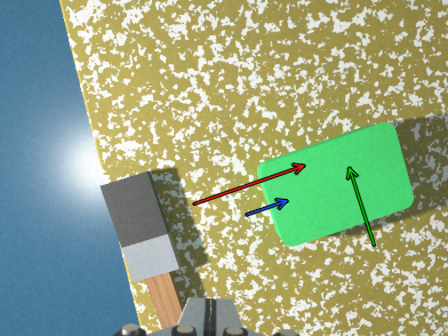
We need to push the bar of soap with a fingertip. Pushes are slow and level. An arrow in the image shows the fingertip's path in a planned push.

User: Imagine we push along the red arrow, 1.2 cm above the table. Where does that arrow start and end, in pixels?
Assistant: From (194, 204) to (303, 165)

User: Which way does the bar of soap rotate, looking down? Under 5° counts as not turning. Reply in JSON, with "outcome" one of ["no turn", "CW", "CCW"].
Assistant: {"outcome": "CW"}
